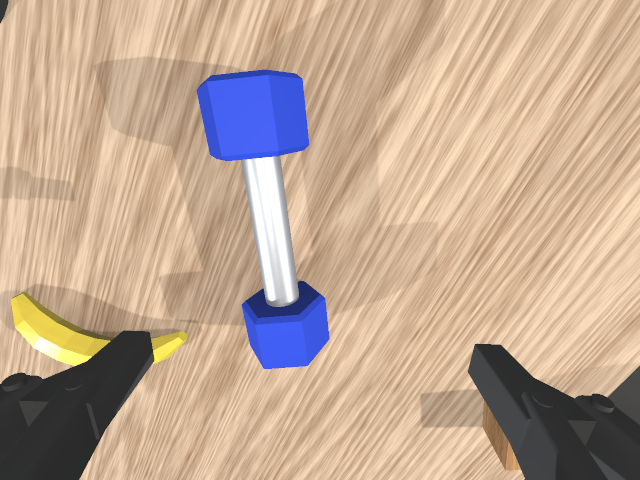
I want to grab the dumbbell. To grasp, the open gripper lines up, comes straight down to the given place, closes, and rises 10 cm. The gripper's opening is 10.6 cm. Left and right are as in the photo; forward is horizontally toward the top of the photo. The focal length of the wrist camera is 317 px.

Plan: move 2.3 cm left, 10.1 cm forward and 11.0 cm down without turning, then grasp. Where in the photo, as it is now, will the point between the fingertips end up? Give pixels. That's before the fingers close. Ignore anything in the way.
(273, 65)

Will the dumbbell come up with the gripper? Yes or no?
No

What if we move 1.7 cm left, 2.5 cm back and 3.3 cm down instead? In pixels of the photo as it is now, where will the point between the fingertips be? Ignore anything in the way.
(278, 348)

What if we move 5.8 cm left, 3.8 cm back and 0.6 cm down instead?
(167, 420)
